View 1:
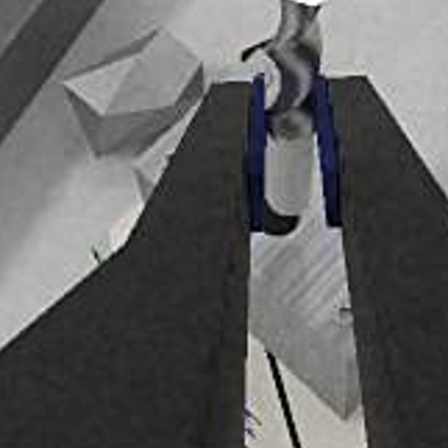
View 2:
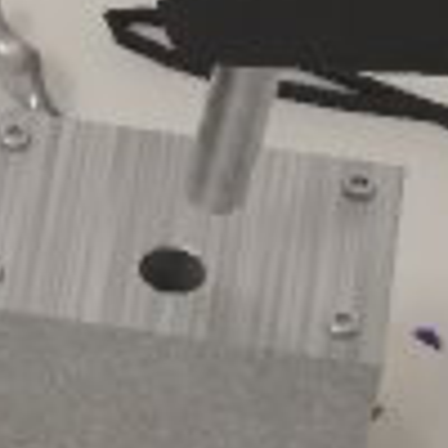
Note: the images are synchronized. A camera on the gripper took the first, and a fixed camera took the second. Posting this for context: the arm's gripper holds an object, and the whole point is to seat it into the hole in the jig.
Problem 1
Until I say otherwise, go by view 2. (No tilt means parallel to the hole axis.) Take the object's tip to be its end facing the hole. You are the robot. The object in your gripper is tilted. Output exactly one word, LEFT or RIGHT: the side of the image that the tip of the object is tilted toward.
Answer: LEFT

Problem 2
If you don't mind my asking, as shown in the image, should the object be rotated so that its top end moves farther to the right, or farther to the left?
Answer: Its top end should move 5° farther to the left.

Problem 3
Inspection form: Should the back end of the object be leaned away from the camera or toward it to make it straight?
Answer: The back end should be leaned 2° away from the camera.

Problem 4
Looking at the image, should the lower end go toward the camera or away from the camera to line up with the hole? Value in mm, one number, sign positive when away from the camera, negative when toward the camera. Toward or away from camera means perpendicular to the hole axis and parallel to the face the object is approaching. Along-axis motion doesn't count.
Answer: 0.4
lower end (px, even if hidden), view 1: (288, 195)
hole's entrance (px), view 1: (278, 215)
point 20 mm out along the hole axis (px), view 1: (274, 164)
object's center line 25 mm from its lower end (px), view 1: (290, 136)
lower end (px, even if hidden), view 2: (212, 195)
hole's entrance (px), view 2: (172, 268)
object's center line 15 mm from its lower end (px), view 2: (237, 106)
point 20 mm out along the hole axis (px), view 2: (190, 147)
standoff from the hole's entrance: 13.4 mm
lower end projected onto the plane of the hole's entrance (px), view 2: (200, 274)
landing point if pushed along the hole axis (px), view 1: (290, 228)
